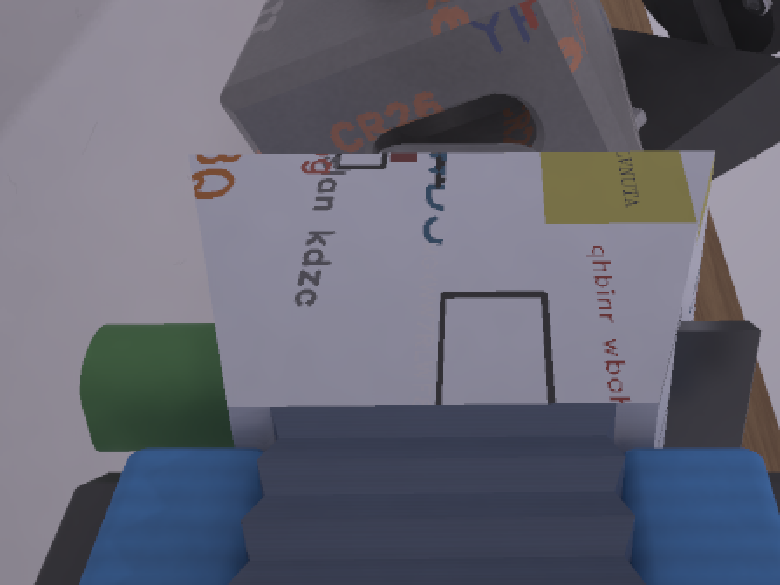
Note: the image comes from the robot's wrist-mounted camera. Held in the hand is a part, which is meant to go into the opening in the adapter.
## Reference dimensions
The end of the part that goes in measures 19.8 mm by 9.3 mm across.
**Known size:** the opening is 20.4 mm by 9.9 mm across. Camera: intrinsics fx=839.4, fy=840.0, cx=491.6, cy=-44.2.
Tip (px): (458,178)
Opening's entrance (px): (453,148)
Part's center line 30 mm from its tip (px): (447,437)
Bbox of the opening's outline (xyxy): [371, 99, 537, 195]
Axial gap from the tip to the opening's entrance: 0.010 m
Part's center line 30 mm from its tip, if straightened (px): (445,448)
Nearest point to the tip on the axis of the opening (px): (450,210)

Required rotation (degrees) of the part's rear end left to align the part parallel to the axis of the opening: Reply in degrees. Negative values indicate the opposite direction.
0

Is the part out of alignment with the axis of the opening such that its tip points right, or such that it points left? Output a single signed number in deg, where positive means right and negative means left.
0

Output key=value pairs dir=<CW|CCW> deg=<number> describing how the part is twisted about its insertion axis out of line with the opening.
dir=CW deg=23

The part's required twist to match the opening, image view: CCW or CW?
CCW

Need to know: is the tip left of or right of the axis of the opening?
Right

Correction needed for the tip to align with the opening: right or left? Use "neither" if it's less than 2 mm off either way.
neither

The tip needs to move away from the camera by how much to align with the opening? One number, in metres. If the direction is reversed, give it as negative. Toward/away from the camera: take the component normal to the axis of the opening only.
0.005

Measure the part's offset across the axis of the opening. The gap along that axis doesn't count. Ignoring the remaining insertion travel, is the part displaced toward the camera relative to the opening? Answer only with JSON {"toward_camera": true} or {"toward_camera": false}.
{"toward_camera": true}

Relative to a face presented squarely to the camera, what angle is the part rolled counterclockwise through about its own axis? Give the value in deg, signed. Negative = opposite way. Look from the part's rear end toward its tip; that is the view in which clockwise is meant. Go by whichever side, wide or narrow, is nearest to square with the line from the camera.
3

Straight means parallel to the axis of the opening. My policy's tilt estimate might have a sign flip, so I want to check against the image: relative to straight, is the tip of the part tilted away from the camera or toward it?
The tip is tilted away from the camera.

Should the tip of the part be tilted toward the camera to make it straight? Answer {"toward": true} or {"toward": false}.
{"toward": true}
